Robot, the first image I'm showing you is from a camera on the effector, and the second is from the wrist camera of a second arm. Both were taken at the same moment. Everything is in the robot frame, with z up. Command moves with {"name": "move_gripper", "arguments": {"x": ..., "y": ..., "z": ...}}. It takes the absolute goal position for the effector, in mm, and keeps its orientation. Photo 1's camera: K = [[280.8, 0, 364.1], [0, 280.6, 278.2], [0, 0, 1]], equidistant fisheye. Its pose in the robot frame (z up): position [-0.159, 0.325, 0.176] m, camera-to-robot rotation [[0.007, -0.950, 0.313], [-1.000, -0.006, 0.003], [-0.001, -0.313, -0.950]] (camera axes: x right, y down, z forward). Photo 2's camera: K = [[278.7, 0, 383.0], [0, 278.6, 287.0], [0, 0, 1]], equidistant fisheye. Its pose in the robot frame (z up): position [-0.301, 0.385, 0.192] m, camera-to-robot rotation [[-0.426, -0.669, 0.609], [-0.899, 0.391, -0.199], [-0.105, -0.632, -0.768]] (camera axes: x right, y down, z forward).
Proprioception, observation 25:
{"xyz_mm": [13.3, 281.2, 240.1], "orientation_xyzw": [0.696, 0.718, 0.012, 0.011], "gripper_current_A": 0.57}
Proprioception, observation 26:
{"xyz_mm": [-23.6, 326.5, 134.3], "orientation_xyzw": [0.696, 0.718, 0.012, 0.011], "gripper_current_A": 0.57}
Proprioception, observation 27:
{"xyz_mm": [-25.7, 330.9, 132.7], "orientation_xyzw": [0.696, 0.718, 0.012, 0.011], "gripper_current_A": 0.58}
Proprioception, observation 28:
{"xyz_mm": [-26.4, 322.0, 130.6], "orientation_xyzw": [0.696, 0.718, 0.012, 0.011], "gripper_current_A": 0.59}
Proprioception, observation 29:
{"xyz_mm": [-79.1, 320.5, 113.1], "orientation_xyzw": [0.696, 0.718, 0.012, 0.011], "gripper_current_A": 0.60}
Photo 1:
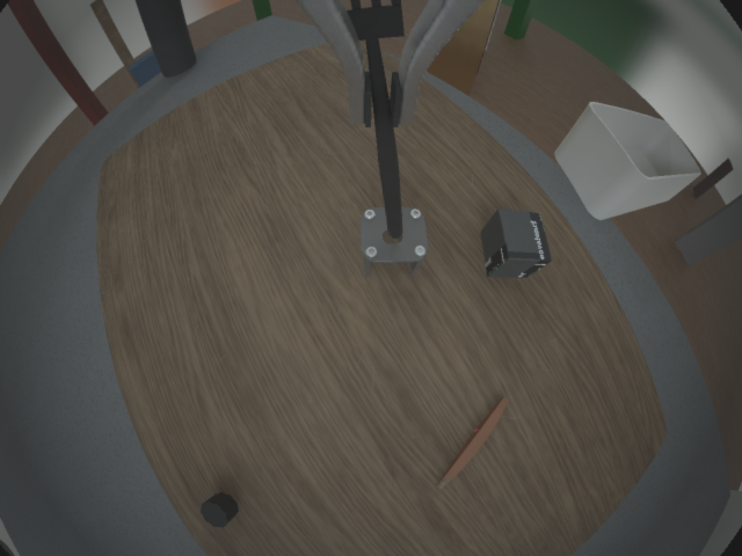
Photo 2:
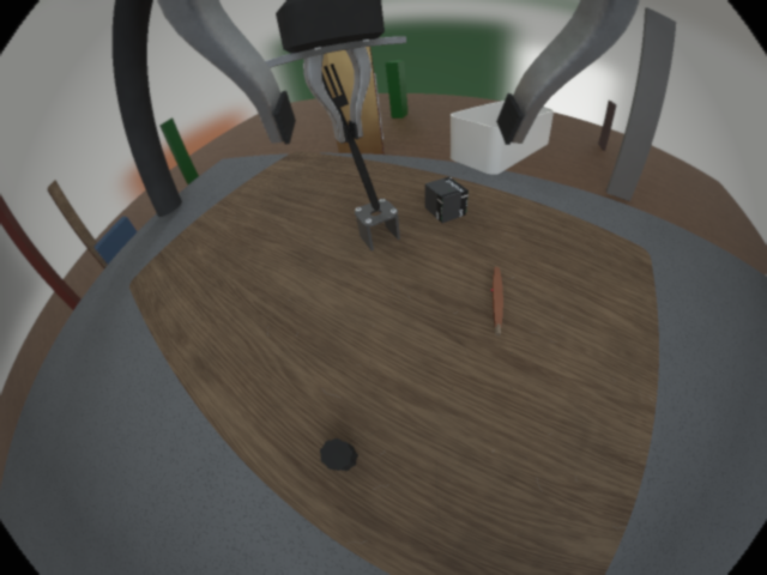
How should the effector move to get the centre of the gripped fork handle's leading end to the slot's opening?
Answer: {"name": "move_gripper", "arguments": {"x": -77.4, "y": 321.8, "z": 108.8}}
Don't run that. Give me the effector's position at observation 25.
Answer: [13.3, 281.2, 240.1]
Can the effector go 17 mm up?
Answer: {"name": "move_gripper", "arguments": {"x": -79.1, "y": 320.5, "z": 130.1}}
